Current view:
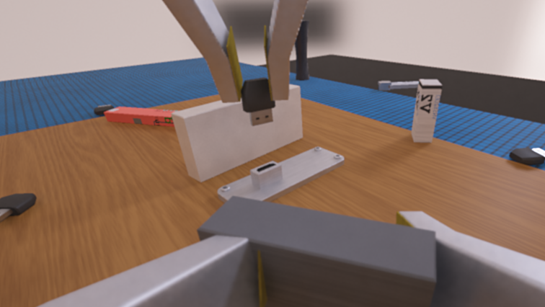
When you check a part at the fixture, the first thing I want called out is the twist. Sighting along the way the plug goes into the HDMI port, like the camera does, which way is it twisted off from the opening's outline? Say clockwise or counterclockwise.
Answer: clockwise
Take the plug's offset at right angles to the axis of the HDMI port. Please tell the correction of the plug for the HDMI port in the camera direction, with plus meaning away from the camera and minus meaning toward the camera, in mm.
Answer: -4 mm
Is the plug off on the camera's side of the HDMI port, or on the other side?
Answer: the other side
